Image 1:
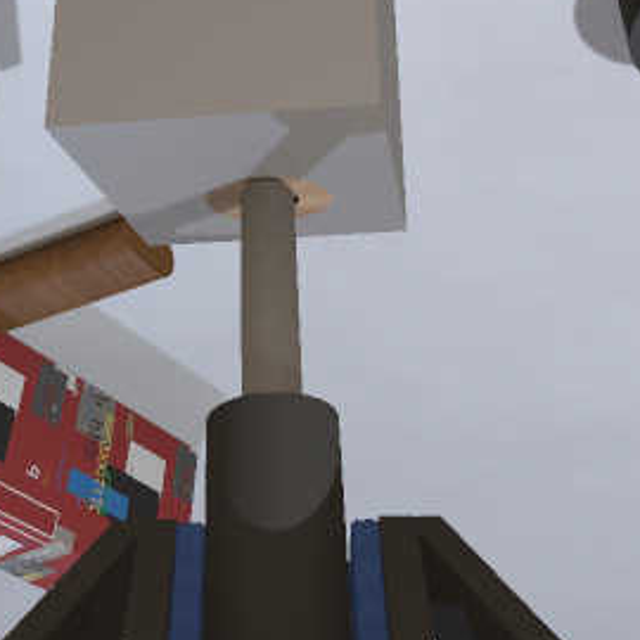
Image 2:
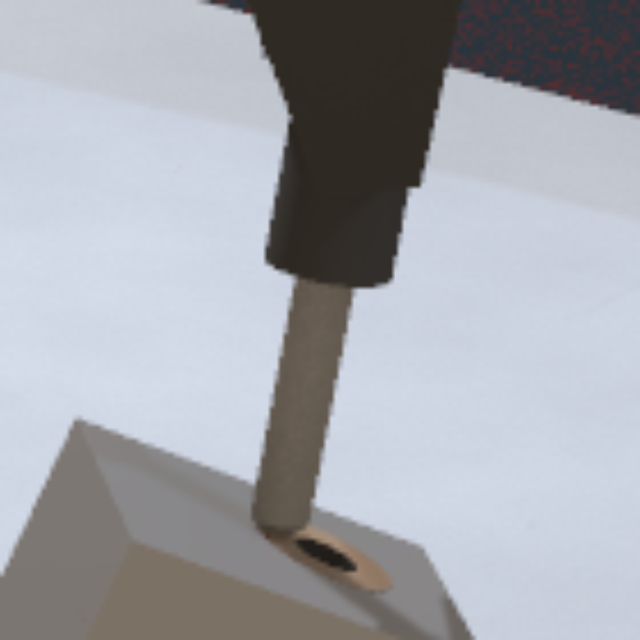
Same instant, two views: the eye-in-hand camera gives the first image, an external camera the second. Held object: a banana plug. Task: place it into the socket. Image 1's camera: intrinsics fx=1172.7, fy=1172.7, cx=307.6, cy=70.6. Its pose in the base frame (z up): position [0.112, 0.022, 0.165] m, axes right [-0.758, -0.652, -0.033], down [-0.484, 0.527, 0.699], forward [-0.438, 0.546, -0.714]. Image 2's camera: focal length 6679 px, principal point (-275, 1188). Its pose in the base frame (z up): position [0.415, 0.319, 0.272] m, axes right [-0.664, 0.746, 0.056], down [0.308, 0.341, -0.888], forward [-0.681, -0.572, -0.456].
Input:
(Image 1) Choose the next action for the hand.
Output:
Tilt the banana plug's tail end 15 degrees farther from the camera, pivoting on its tip. Shift the banana plug 4 mm farther from the camera. Then push it straight in.
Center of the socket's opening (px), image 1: (269, 199)
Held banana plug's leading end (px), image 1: (267, 189)
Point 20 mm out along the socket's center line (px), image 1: (269, 470)
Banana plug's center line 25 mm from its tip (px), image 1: (275, 531)
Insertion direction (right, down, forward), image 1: [-0.02, -0.90, 0.43]
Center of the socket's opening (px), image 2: (325, 554)
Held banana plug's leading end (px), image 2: (278, 527)
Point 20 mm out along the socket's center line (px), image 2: (455, 290)
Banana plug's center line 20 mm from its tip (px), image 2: (333, 238)
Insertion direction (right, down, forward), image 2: [-0.39, 0.84, 0.38]
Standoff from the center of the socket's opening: 1 mm
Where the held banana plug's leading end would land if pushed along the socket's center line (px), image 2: (275, 533)
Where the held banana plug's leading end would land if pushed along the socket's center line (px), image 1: (267, 183)

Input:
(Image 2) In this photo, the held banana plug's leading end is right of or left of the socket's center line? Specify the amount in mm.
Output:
Left, 4 mm

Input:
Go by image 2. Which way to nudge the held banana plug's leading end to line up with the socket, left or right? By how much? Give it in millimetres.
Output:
Right, 4 mm
